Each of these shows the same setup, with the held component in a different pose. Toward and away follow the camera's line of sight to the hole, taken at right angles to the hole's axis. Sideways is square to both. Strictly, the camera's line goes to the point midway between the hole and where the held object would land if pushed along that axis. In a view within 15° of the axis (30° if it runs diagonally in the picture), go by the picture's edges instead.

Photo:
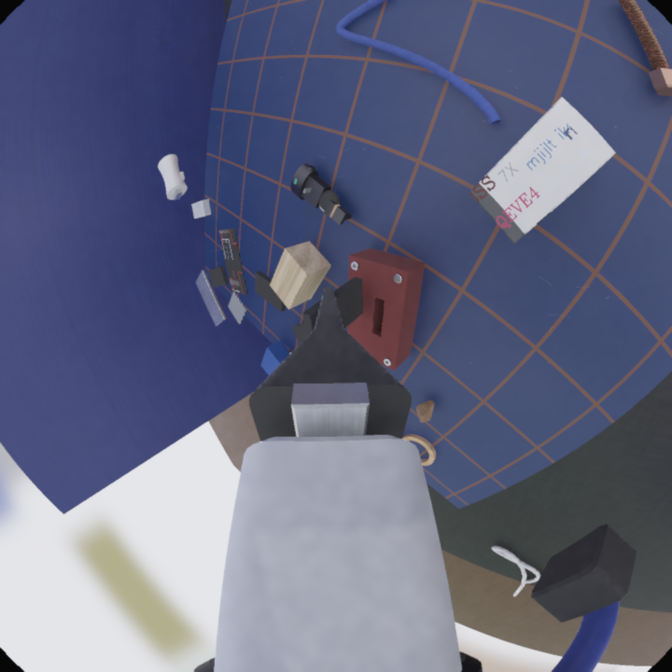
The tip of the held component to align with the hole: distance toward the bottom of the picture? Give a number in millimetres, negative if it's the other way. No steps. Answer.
18.0
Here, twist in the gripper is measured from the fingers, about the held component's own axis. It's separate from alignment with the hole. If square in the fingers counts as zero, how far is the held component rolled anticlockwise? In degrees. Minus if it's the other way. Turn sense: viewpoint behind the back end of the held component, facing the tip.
0
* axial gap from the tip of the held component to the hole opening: 5.1 mm

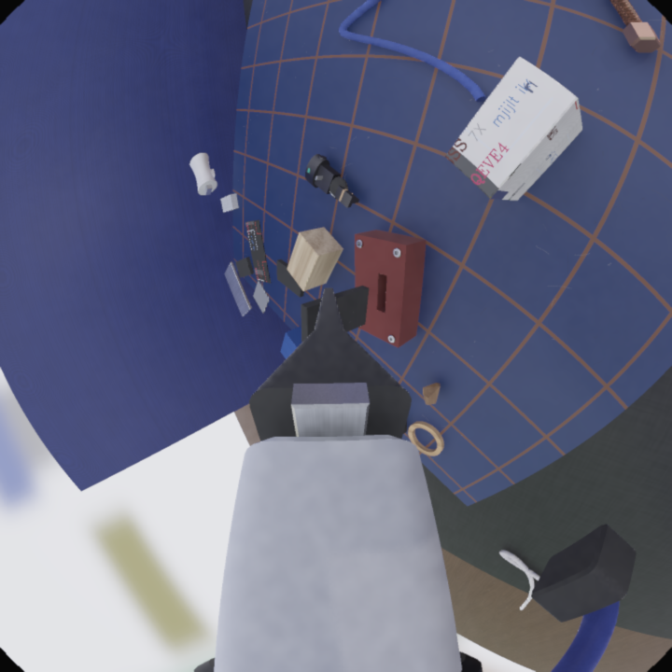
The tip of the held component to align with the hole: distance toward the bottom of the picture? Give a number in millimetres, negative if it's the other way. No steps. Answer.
-2.2
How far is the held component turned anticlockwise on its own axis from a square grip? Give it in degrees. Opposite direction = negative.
0
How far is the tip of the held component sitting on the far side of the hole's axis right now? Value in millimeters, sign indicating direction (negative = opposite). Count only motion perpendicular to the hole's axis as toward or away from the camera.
1.1
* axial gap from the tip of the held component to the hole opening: 17.0 mm

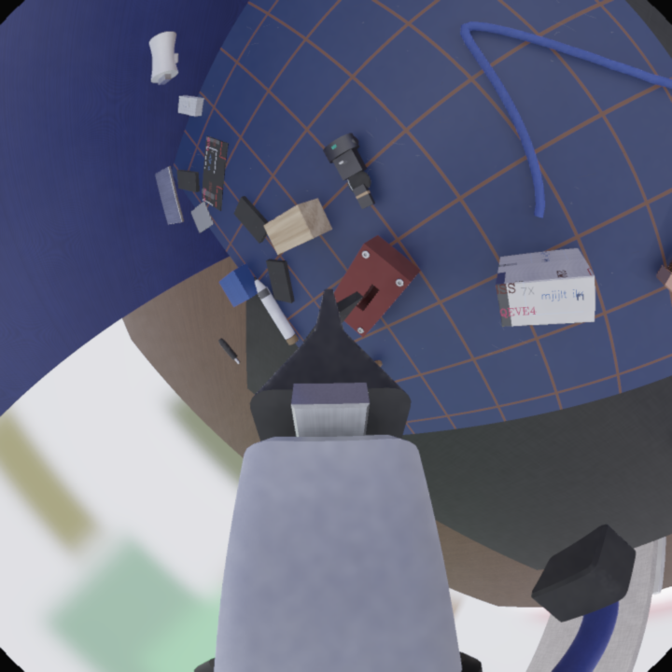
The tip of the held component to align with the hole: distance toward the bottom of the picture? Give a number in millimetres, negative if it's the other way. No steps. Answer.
3.8
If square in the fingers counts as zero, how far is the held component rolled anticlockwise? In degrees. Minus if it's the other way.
-31
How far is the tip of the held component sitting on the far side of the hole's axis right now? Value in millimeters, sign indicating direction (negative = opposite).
-10.0
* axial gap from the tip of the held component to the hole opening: 32.0 mm

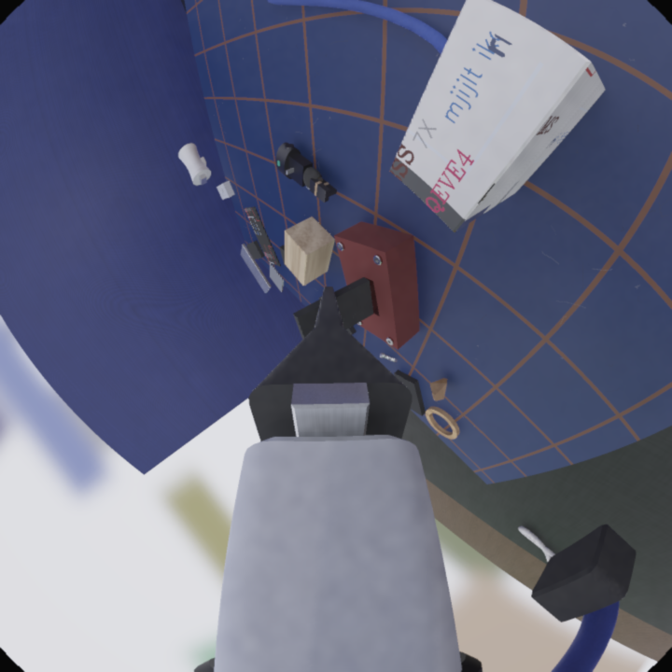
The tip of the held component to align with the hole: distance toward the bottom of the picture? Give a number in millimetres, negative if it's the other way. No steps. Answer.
1.9
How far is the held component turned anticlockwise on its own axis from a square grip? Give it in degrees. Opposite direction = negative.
-4
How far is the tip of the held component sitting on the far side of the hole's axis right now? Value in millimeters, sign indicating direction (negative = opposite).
-1.7
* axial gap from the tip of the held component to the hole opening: 2.1 mm

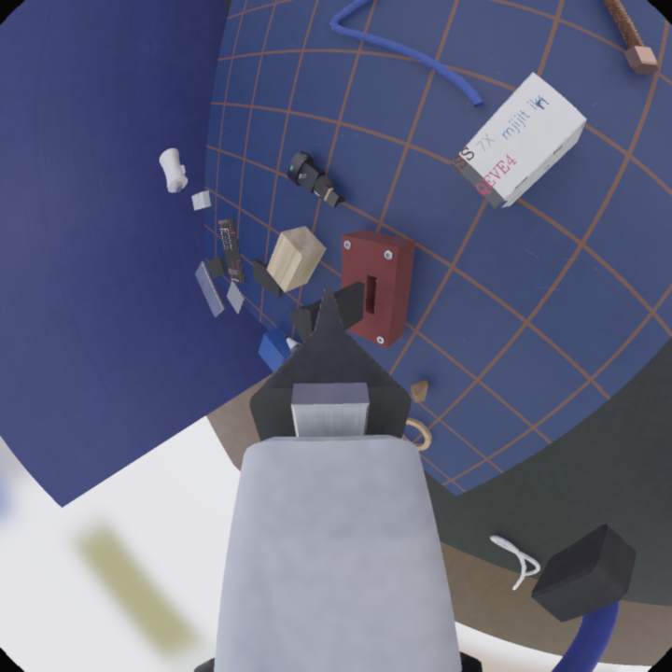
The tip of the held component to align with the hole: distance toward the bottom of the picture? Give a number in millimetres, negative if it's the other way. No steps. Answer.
0.0
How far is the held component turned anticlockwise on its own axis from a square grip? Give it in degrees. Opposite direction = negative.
0
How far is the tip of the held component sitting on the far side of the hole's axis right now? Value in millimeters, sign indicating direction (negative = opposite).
0.0
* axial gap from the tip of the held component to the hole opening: 10.8 mm

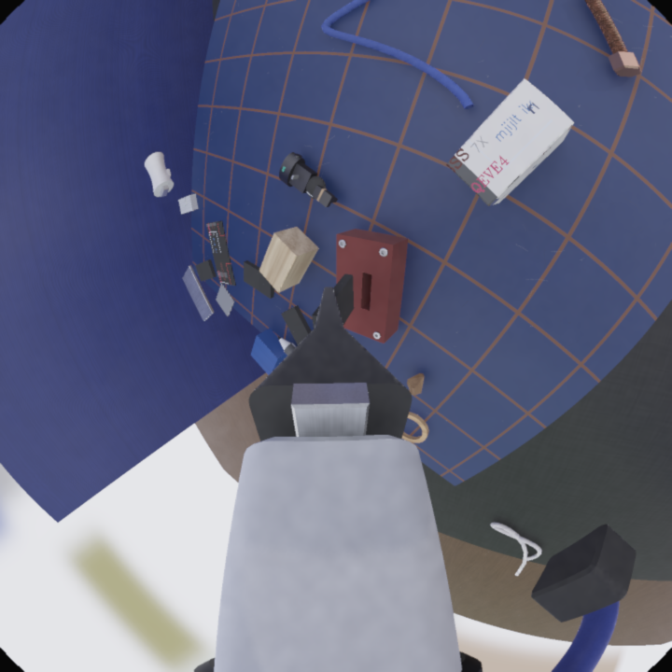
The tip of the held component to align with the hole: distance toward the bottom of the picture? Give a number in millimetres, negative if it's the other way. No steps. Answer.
5.8
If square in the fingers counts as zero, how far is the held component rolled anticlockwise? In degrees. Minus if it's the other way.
1
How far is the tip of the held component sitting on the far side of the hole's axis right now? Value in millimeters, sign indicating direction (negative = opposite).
0.1
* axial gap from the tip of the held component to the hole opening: 13.7 mm

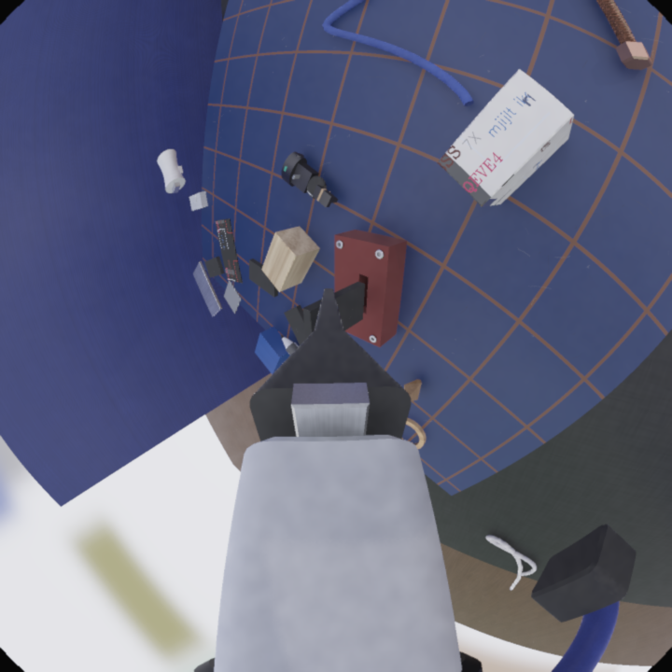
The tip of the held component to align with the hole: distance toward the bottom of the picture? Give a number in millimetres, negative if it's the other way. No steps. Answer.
-3.0
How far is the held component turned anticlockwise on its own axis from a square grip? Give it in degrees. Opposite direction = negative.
0
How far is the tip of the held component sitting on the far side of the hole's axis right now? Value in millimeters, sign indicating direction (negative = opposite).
-3.9
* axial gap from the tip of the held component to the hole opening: 8.8 mm

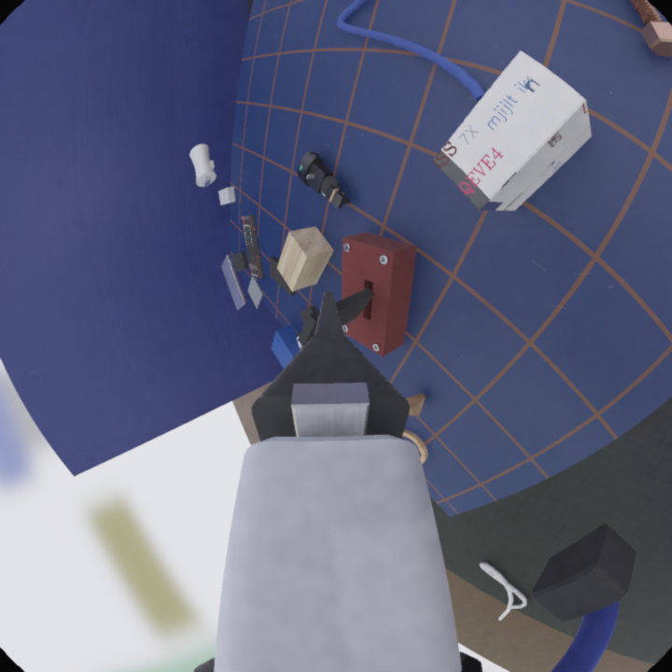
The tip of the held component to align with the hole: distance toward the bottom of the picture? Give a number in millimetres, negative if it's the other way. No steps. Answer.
-0.5
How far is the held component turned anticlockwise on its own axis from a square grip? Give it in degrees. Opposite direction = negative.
-30
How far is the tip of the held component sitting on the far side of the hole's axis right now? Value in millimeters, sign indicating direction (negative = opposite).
0.3
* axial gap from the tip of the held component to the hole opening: 4.2 mm
